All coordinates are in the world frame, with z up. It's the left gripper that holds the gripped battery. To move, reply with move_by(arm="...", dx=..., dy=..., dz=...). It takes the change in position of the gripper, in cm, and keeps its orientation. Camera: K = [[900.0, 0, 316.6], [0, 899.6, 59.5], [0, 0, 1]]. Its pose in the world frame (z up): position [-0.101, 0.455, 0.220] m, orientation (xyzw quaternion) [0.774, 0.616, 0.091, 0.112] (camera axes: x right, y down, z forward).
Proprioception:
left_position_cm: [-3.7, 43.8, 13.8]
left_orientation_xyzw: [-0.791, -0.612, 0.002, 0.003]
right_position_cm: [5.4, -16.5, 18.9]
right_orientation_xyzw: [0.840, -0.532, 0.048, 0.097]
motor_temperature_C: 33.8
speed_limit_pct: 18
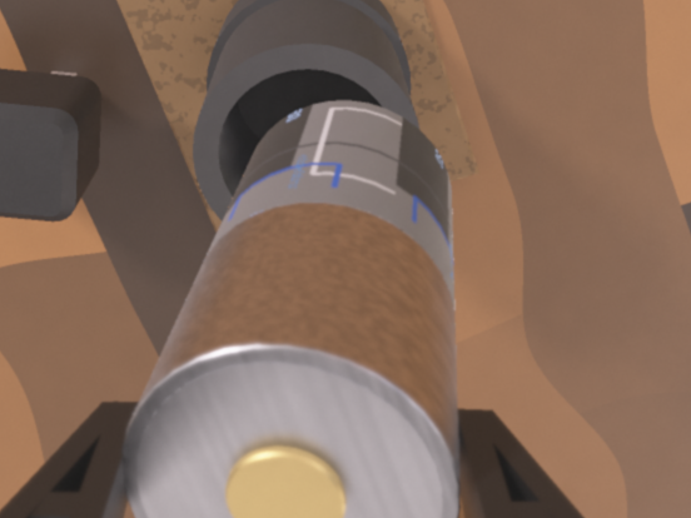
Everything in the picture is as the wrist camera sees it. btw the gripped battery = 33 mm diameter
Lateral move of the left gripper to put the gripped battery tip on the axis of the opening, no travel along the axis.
move_by(arm="left", dx=0.2, dy=-0.7, dz=0.0)
